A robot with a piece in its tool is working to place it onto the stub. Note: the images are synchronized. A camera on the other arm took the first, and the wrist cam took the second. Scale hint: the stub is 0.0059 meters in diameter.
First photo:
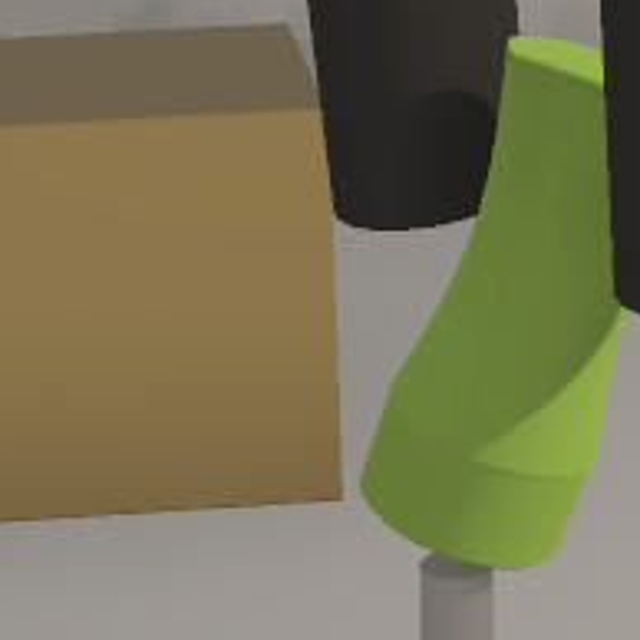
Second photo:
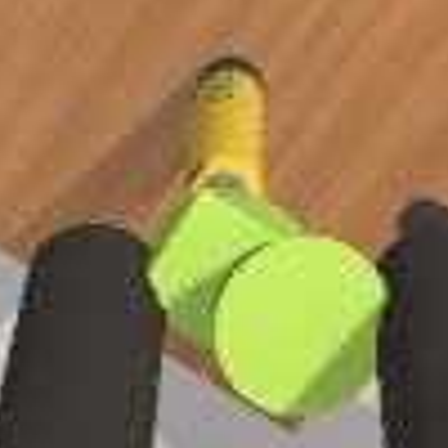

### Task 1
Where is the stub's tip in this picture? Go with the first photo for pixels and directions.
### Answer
(456, 564)

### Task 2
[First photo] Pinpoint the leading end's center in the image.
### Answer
(458, 513)

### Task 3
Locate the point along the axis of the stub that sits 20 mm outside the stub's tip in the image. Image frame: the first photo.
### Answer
(455, 322)

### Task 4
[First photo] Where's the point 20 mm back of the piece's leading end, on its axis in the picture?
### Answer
(546, 282)

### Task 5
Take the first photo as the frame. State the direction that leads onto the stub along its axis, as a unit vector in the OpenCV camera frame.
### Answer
[0.04, 0.90, 0.43]

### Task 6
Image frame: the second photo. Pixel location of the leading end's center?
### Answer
(219, 261)

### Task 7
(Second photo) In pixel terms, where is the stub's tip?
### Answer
(219, 247)

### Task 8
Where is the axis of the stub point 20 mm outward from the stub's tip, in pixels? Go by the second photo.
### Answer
(214, 323)

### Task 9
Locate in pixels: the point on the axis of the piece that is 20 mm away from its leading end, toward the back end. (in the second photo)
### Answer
(263, 295)

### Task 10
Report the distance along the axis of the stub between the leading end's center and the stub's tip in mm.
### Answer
4.4 mm

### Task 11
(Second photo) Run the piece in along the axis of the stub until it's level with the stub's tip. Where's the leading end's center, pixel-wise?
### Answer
(220, 246)

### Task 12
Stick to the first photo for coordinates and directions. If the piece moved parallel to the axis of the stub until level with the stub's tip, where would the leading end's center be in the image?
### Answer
(458, 563)

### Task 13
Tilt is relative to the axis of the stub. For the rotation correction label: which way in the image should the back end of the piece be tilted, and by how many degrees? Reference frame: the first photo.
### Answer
Left, 19°

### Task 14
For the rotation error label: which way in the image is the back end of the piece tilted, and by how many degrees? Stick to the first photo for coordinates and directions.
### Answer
Right, 19°

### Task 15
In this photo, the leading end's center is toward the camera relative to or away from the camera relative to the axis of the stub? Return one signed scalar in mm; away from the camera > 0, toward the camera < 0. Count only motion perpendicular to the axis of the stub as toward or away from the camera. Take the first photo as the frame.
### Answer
0.1

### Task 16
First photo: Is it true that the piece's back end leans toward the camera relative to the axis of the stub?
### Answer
yes

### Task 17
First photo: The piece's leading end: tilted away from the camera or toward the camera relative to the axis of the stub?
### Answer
away
